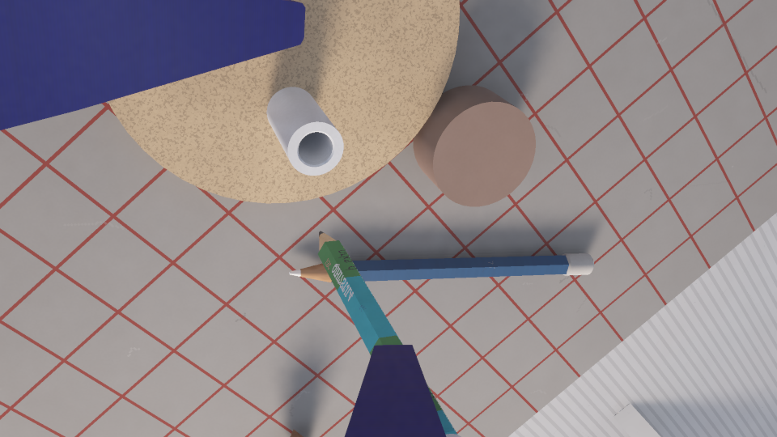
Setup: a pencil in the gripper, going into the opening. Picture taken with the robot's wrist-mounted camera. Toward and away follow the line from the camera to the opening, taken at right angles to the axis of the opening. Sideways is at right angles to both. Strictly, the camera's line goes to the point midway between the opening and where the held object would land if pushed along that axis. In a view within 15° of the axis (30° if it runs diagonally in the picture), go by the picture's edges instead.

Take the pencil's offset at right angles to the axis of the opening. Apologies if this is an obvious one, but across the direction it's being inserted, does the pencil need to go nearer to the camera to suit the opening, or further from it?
nearer
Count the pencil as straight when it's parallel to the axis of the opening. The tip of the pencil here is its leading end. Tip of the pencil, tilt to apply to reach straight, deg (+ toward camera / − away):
3°
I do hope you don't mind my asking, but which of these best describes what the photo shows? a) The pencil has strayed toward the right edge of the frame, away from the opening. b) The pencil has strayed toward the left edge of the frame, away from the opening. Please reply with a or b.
b
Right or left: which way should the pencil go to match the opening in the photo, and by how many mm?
Right, 10.6 mm
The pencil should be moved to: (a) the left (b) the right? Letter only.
b
